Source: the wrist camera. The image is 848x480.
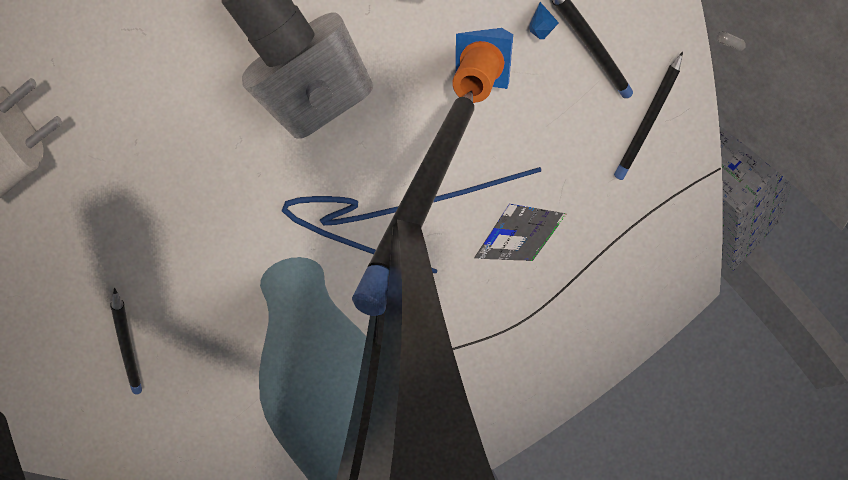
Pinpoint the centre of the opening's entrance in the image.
(471, 85)
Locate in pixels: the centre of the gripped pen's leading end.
(471, 91)
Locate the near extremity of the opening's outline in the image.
(475, 76)
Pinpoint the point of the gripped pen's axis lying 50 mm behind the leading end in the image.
(437, 161)
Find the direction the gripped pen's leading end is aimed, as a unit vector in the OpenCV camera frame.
[0.29, -0.70, 0.65]
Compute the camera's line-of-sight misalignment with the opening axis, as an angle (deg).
28.1°
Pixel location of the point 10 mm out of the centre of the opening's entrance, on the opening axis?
(466, 96)
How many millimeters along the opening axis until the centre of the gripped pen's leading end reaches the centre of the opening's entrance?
1.6 mm
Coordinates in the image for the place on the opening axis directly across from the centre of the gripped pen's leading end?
(470, 87)
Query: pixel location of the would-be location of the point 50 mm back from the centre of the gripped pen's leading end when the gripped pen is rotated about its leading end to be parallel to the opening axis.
(442, 159)
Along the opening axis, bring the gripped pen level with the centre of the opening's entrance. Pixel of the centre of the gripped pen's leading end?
(472, 89)
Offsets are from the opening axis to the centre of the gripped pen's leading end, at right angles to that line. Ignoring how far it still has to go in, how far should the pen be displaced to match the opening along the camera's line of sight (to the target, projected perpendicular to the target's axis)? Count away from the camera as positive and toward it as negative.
-1.5 mm
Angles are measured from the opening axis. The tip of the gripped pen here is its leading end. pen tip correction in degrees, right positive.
-1.6
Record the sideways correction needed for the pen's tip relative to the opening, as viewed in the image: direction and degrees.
Left, 1.6°
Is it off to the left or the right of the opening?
right
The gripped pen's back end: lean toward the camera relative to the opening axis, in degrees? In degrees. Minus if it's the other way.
-1.5
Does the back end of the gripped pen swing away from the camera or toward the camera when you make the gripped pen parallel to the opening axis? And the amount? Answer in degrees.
Toward, 1.5°
